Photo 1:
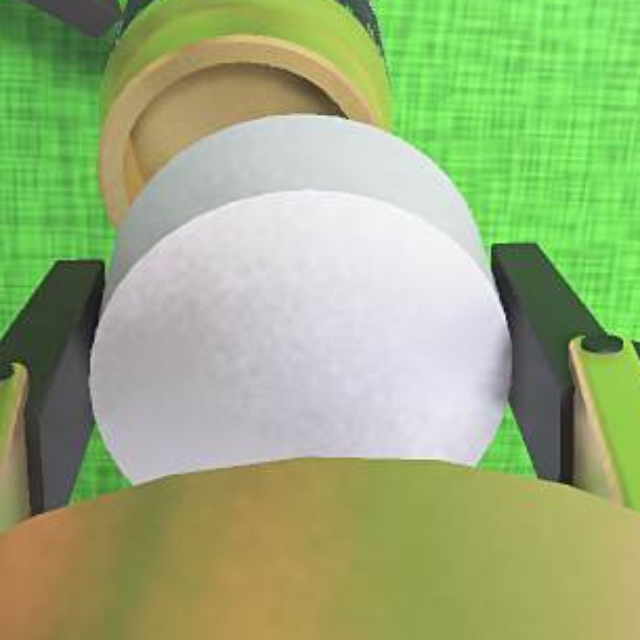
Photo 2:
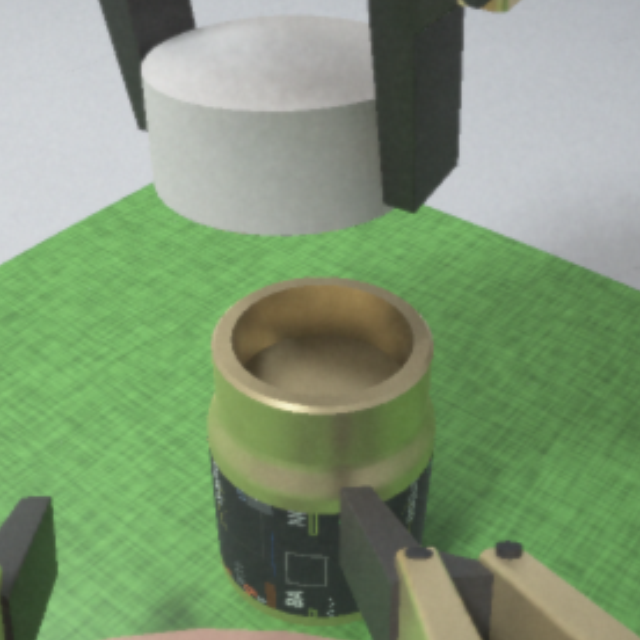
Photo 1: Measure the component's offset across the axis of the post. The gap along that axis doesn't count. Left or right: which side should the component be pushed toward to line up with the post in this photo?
left
